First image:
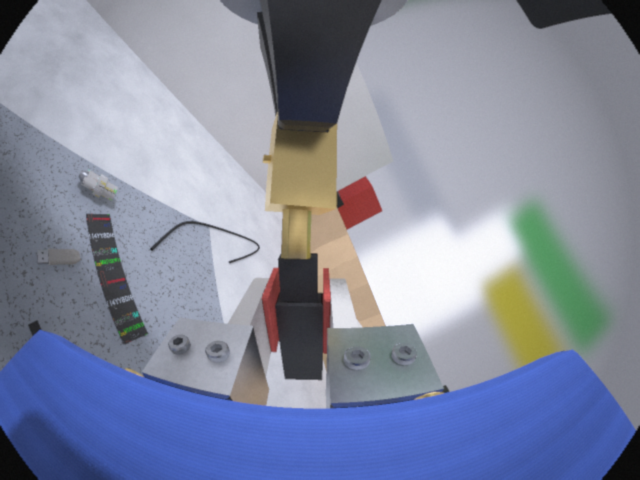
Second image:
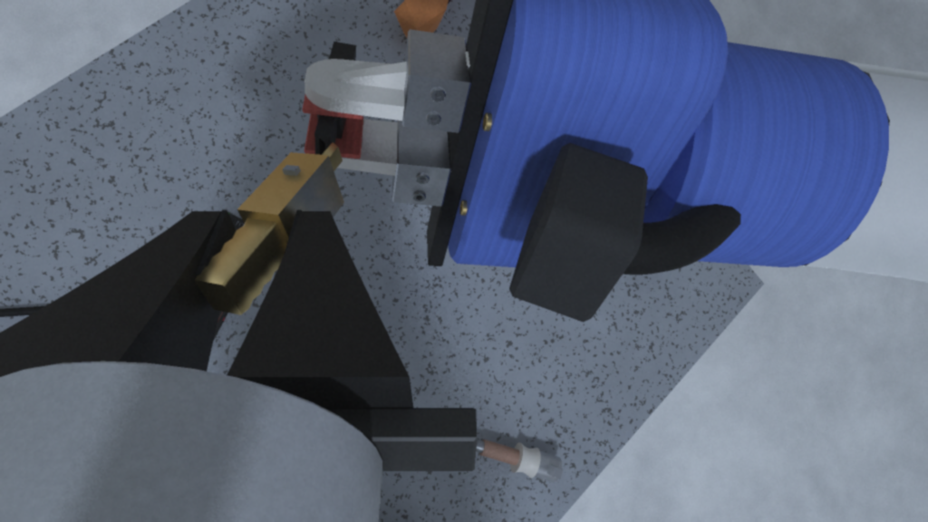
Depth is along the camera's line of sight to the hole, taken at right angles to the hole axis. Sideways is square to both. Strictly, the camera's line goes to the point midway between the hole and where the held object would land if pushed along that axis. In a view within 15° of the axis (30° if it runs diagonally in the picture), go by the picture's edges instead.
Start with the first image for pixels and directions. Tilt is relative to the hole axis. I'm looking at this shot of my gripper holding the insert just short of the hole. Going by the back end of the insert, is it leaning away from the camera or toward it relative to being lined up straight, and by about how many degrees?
Away from the camera, 18.2°
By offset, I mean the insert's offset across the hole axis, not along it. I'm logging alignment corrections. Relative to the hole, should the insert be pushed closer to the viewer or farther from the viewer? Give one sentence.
It should be pushed farther from the viewer.
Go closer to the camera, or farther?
Farther.
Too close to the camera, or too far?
Too close.
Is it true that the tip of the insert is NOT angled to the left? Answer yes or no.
no
